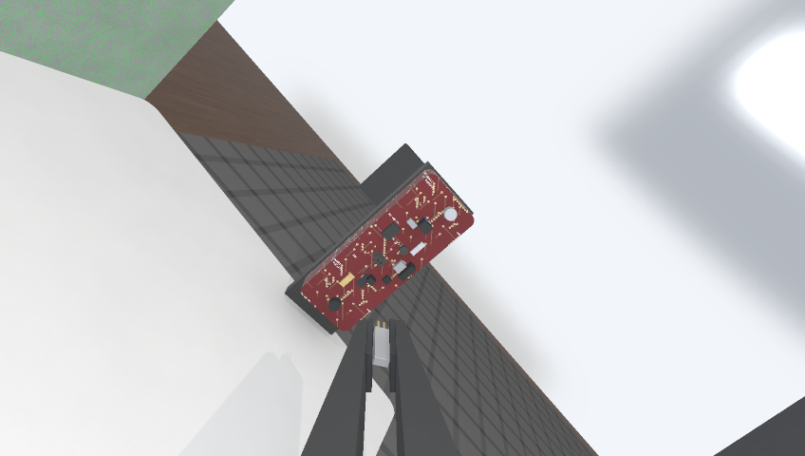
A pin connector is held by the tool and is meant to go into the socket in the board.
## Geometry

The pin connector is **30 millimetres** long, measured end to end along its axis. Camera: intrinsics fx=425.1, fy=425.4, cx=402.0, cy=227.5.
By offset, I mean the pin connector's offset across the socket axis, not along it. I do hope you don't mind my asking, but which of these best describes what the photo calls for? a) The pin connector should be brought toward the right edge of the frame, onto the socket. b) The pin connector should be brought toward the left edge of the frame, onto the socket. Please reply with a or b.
b
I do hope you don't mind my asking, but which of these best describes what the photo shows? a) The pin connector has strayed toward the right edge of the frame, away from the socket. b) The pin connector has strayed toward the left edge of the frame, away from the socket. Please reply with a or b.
a
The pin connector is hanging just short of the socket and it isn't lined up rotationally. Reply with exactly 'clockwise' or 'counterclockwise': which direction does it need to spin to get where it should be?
clockwise
